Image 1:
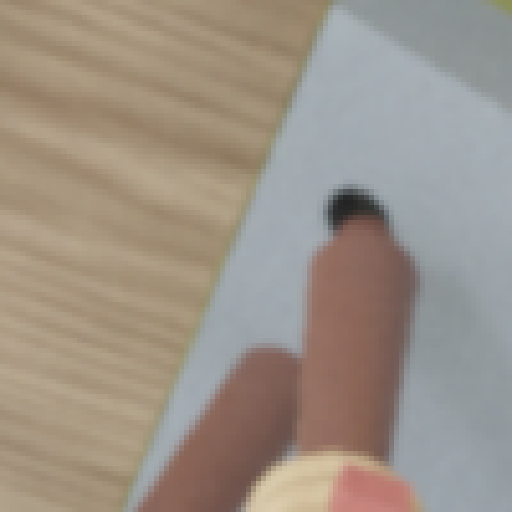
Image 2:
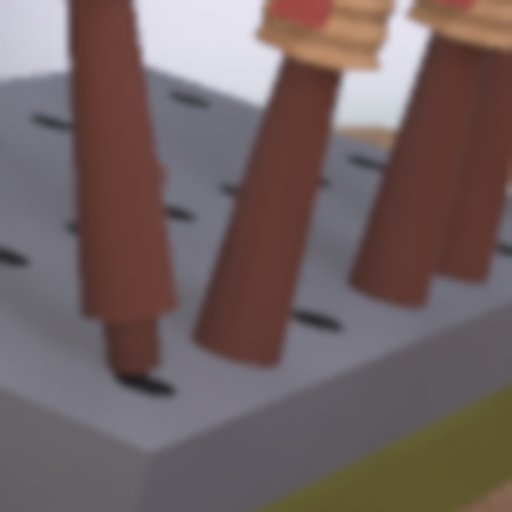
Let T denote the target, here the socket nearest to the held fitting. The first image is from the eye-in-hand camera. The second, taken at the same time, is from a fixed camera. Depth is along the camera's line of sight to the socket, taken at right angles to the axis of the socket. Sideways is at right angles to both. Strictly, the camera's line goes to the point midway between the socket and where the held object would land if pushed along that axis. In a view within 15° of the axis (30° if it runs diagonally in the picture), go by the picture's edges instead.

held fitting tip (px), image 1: [367, 242]
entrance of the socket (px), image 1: [357, 221]
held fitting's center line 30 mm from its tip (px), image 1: [344, 450]
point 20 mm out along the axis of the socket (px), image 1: [262, 341]
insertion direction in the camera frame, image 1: [0.39, -0.65, 0.65]
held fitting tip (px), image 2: [134, 367]
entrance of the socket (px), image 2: [144, 383]
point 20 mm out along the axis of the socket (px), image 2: [194, 193]
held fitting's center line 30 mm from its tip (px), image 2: [106, 70]
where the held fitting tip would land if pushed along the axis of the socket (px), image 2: [132, 376]
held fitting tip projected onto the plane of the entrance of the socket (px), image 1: [371, 237]
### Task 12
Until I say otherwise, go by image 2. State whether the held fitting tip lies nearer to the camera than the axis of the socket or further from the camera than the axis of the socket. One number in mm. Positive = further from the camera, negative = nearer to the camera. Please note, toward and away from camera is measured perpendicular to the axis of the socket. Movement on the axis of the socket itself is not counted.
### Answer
+1.4
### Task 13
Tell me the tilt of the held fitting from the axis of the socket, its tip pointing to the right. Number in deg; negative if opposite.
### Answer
+19.5
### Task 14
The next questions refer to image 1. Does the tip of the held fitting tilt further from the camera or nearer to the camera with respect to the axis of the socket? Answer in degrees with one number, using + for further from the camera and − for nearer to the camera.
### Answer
+11.0
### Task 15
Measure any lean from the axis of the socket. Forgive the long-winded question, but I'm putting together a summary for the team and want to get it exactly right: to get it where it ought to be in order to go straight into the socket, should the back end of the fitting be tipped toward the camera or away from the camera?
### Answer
Away
